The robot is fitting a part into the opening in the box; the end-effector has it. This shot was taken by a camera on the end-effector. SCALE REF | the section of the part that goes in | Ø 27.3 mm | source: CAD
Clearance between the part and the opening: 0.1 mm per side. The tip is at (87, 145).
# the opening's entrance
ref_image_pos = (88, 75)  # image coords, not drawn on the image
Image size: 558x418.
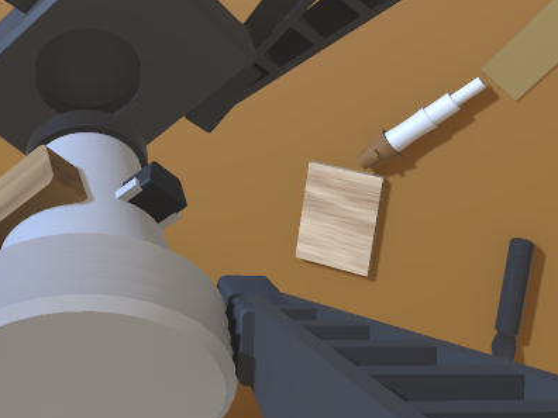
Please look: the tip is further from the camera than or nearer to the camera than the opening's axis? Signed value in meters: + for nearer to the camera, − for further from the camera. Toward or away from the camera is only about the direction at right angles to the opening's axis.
-0.003

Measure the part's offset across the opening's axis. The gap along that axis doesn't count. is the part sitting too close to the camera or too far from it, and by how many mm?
too far from the camera, 3 mm

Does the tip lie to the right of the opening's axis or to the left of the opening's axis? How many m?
0.000 m

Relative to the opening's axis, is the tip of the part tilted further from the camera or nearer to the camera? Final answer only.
Nearer

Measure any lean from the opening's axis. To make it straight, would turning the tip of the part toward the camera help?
No

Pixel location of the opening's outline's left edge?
(33, 75)

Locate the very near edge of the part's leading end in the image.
(87, 111)

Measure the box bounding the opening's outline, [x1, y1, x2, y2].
[33, 28, 142, 120]

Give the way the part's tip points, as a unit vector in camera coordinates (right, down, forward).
[-0.03, -0.60, 0.80]

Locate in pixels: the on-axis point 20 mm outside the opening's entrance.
(88, 121)

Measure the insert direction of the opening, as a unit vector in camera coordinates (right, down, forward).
[-0.04, -0.54, 0.84]

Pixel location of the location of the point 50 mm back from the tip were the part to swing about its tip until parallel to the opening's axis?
(86, 314)

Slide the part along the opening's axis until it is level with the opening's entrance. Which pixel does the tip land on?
(87, 86)

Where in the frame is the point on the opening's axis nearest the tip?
(87, 133)
